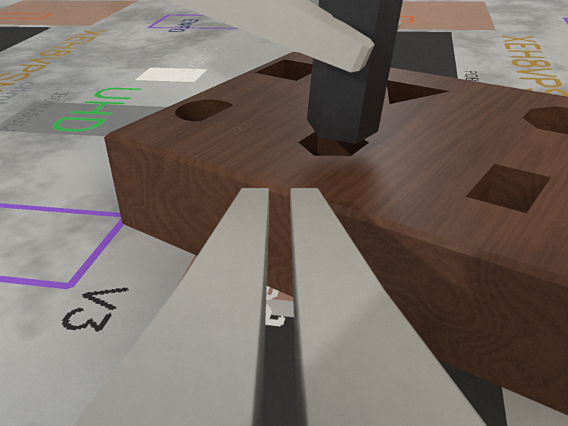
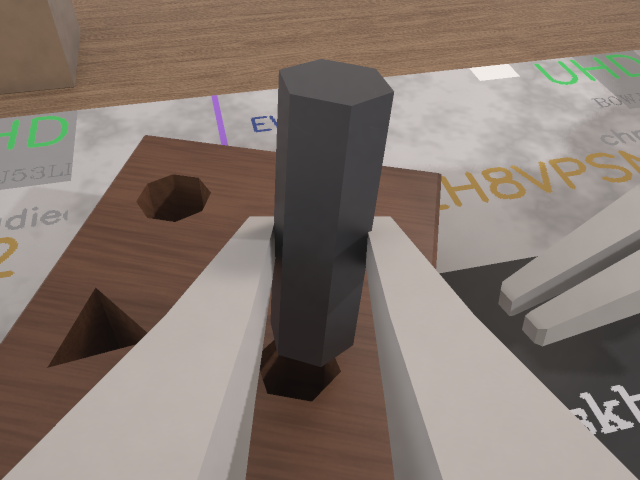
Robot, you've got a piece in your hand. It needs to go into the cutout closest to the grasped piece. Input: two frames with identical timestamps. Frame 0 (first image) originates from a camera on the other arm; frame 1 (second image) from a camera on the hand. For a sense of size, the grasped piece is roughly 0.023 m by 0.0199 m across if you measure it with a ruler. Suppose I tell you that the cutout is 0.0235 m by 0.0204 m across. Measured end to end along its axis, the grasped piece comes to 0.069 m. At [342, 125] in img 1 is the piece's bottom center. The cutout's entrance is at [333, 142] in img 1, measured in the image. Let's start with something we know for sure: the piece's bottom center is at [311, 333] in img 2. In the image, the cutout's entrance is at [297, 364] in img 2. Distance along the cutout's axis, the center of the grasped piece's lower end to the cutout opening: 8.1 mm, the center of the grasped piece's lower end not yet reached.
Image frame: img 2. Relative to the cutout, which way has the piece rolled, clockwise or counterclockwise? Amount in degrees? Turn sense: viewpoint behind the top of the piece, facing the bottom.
7° clockwise
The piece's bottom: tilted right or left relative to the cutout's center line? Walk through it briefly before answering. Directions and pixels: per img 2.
Bottom at [311, 333]
50 mm back along its center line: [327, 169]
If it were straight, that would be at [313, 188]
The difference has a component of 13.9 px right
At about 4.84 px/mm, that's 13.9 / 4.84 = 2.9 mm
Its top leans asin(2.9 / 50) = 3° that way, so its bottom points left
So: left
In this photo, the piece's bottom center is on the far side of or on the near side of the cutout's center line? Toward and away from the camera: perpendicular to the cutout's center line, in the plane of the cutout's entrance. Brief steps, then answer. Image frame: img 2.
Img 2: bottom at [311, 333], cutout at [297, 364]
Img 1: bottom at [342, 125], cutout at [333, 142]
Let g be the gap along the axis, d the offset away from img 2's camera, and s the offset to the right in img 2
s ≈ 3.6 mm
In img 2 it looks 7.8 mm out along the axis: 0.54 g + 0.84 d - 0.02 s = 7.8
In img 1 it looks 5.4 mm out along the axis: 0.91 g - 0.14 d - 0.39 s = 5.4
Solving: g = 8.1 mm, d = 4.2 mm
So: far side
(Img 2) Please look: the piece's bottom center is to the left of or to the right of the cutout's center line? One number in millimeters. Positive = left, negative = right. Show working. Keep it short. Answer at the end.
Bottom at [311, 333], cutout at [297, 364]
Gap along the axis ≈ 8.1 mm
Pushed straight in, it lands at [311, 350]
Its miss has a component of 13.1 px right
Scale that way ≈ 3.69 px/mm
Offset = 13.1 / 3.69 = 3.6 mm
So: -3.6
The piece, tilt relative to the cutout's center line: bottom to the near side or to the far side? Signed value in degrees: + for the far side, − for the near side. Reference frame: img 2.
-8
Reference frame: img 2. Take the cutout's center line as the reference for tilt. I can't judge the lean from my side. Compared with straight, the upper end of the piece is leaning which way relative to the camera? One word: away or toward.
away
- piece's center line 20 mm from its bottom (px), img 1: [350, 65]
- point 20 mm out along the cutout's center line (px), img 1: [333, 84]
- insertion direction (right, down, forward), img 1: [0.04, 0.85, 0.52]
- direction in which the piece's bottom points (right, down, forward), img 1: [-0.06, 0.79, 0.61]
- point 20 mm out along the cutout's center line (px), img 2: [297, 319]
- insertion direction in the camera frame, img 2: [-0.02, 0.70, 0.71]
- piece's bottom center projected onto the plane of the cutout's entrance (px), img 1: [341, 148]
